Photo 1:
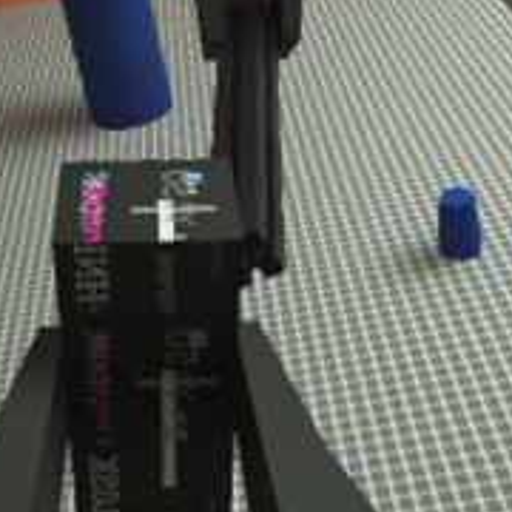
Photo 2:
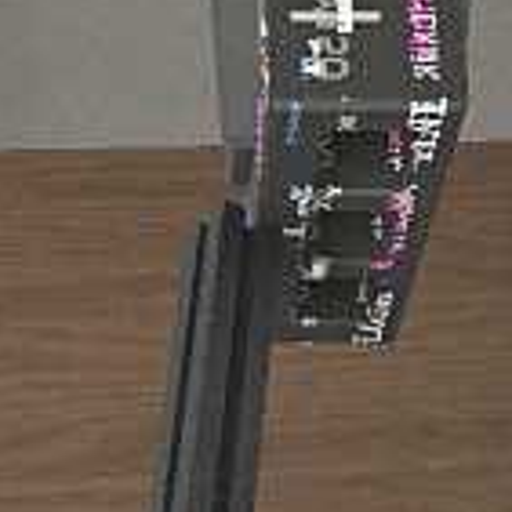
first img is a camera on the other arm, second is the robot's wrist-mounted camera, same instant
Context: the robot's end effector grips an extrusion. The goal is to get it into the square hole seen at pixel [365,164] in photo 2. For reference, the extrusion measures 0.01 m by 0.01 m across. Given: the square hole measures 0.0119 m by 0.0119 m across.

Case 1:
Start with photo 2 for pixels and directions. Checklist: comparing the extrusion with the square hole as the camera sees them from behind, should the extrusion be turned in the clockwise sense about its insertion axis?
No

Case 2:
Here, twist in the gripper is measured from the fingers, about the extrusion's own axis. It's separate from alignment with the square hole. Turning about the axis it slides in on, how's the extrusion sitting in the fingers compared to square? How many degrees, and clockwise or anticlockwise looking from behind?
31 degrees clockwise

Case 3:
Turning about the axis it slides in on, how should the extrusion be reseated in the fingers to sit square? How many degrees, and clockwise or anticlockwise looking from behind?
31 degrees anticlockwise

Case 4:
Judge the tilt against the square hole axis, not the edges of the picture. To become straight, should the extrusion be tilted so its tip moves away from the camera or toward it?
It should be tilted so its tip moves toward the camera.

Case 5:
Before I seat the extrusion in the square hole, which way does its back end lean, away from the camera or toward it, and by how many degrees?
Toward the camera, by 2 degrees.

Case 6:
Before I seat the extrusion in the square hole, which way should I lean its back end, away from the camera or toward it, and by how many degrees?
Away from the camera, by 2 degrees.

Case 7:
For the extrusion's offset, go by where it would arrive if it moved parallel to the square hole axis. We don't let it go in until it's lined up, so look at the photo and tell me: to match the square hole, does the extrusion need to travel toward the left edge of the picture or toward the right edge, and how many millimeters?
Toward the right edge, 18 mm

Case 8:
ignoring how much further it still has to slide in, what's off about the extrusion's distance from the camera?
it's too far

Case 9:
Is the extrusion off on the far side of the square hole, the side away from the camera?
Yes

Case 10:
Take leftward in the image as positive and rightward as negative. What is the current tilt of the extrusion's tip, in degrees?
-6°
